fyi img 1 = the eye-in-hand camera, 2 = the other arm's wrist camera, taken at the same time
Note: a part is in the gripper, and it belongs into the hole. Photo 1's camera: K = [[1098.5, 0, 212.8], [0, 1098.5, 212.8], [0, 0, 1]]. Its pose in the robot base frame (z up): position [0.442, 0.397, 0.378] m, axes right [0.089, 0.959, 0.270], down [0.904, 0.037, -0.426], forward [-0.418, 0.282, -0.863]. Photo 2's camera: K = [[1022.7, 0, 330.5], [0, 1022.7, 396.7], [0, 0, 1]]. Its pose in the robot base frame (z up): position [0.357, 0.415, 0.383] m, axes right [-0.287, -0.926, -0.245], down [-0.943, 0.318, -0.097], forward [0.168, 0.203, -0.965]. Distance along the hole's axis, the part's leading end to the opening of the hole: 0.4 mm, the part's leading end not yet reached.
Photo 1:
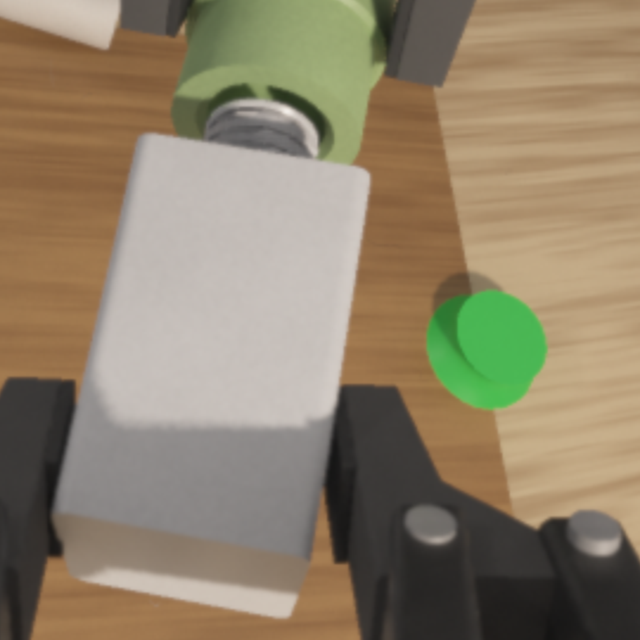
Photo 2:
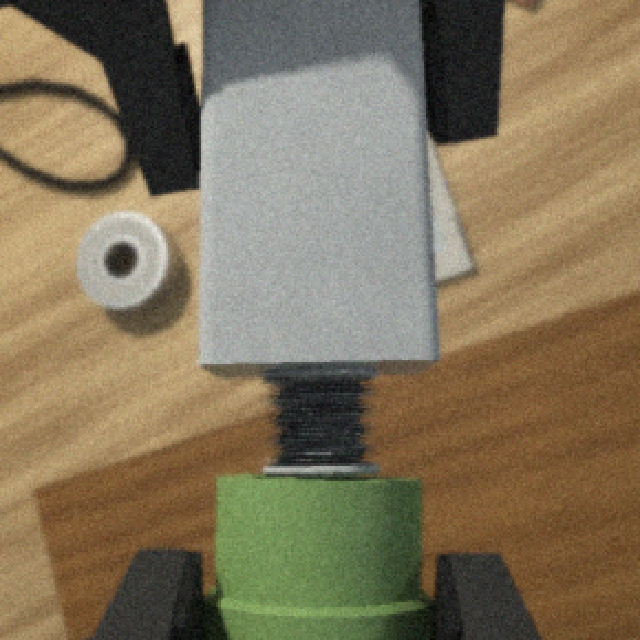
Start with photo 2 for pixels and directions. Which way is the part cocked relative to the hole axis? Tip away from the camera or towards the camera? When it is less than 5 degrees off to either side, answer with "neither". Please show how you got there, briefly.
Tip at [321, 474]
50 mm back along its center line: [313, 94]
If it were straight, that would be at [327, 94]
The difference has a component of 0.3 px towards the camera
At about 2.58 px/mm, that's 0.3 / 2.58 = 0.1 mm
Its tail end leans asin(0.1 / 50) = 0° that way
=> neither

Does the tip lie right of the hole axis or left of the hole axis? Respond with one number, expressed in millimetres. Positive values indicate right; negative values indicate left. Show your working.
Tip at [321, 474], hole at [320, 477]
Gap along the axis ≈ 0.4 mm
Pushed straight in, it lands at [321, 477]
Its miss has a component of 1.4 px right
Scale that way ≈ 7.71 px/mm
Offset = 1.4 / 7.71 = 0.2 mm
=> 0.2

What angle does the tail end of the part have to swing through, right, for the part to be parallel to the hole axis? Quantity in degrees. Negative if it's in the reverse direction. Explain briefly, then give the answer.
Tip at [321, 474]
50 mm back along its center line: [313, 94]
If it were straight, that would be at [327, 94]
The difference has a component of 13.9 px left
At about 7.58 px/mm, that's 13.9 / 7.58 = 1.8 mm
Its tail end leans asin(1.8 / 50) = 2° that way, so its tip points right
=> 2
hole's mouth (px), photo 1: [264, 129]
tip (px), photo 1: [262, 132]
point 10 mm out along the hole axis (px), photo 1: [250, 188]
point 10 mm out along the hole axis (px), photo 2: [321, 400]
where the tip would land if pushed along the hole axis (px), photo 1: [263, 130]
